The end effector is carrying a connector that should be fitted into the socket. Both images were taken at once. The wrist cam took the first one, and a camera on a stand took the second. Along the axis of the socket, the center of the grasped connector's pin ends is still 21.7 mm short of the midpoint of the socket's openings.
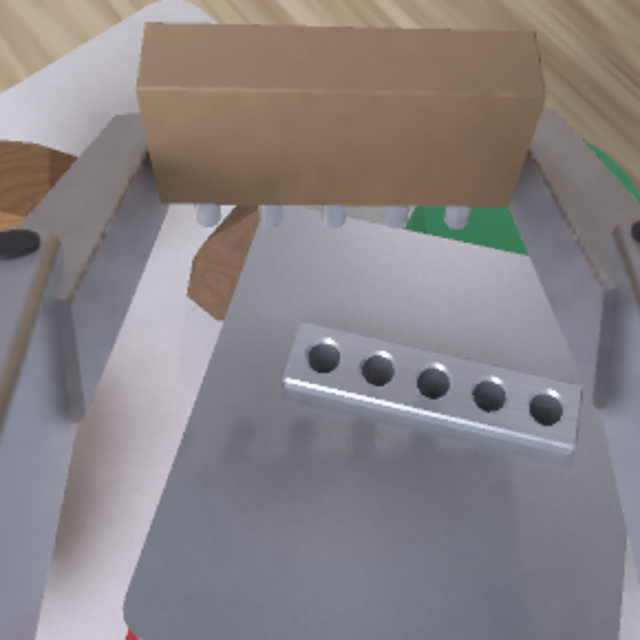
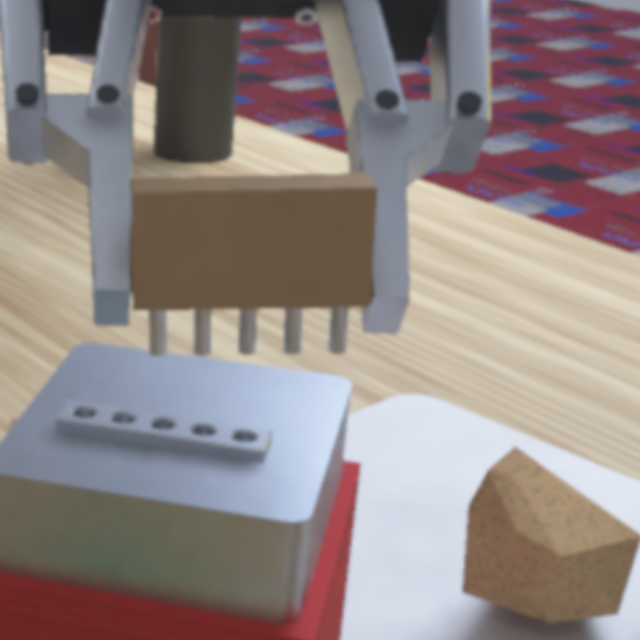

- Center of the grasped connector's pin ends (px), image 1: (333, 218)
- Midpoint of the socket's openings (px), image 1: (433, 381)
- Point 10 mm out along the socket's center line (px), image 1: (439, 352)
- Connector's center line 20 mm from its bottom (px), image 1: (339, 125)
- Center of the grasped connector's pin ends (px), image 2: (247, 351)
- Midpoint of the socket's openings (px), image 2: (162, 423)
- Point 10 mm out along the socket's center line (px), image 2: (165, 376)
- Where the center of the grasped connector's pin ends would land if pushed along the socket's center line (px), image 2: (238, 459)
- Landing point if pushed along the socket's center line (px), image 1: (335, 295)

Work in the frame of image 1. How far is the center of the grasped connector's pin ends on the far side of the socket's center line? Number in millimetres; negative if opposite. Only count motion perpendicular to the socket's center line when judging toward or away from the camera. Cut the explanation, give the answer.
12.4

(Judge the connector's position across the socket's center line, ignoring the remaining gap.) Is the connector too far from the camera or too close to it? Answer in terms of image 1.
Too far from the camera, by 12.4 mm.

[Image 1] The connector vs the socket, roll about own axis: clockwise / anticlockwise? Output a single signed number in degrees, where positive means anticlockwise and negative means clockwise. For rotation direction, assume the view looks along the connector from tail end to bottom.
15

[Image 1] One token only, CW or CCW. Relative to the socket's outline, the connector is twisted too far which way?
CCW

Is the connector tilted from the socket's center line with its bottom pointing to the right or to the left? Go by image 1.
Left

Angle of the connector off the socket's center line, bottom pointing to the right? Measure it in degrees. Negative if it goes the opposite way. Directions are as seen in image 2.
3

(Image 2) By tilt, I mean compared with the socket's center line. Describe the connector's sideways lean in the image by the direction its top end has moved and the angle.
Left, 3°
